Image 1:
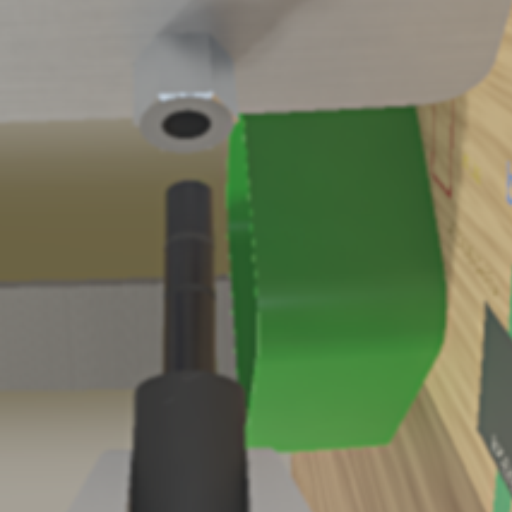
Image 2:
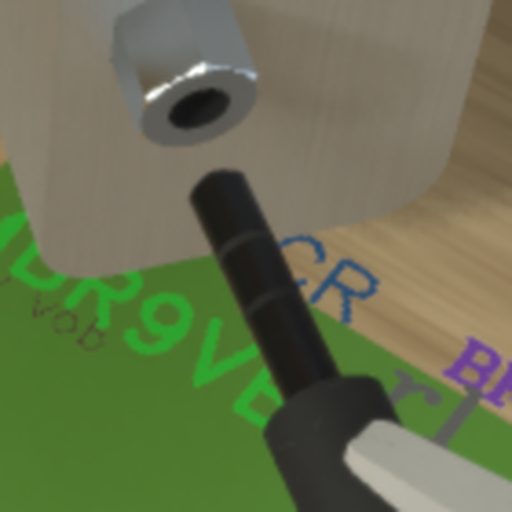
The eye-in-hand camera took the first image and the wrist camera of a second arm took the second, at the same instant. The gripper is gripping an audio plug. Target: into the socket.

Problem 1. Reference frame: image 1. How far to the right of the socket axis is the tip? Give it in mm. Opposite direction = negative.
-0.1
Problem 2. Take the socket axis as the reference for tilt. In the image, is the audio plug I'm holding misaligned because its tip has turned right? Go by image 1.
Yes
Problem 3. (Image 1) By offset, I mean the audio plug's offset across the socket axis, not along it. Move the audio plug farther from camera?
No
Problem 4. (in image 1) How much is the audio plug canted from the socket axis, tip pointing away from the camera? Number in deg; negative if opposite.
3
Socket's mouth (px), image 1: [186, 124]
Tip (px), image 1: [189, 189]
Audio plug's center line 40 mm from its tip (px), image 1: [189, 475]
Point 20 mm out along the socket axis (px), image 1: [192, 253]
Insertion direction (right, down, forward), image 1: [-0.02, -0.72, 0.69]
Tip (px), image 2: [214, 183]
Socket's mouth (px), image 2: [199, 108]
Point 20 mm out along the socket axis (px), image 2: [257, 262]
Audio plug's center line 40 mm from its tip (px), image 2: [363, 496]
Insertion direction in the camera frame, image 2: [-0.24, -0.84, 0.48]
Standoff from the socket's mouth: 9.5 mm
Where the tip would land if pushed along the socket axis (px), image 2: [187, 111]
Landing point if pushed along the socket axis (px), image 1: [186, 130]
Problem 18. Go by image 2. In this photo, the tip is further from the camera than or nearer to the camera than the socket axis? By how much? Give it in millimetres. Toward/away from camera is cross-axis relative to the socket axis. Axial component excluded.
Nearer, 0.4 mm
